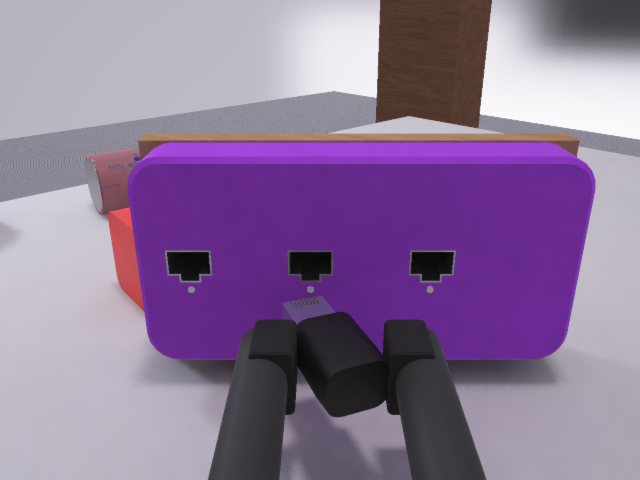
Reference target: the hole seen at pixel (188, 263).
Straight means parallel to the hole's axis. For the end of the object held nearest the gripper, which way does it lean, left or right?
right
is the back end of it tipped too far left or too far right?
right
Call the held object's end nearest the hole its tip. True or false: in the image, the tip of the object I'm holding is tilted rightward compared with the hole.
False
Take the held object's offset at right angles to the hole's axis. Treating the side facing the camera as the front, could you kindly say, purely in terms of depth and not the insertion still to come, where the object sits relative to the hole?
Behind it
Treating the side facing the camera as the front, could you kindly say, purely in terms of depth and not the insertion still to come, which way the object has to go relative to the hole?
Toward the front
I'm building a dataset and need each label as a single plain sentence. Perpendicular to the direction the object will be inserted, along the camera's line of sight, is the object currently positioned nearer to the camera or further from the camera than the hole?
It is positioned further from the camera.
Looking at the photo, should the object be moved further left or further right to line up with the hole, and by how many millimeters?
Further left, 33.9 mm
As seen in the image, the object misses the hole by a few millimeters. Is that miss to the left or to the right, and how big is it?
To the right, 33.9 mm
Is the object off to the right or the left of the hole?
It's off to the right.
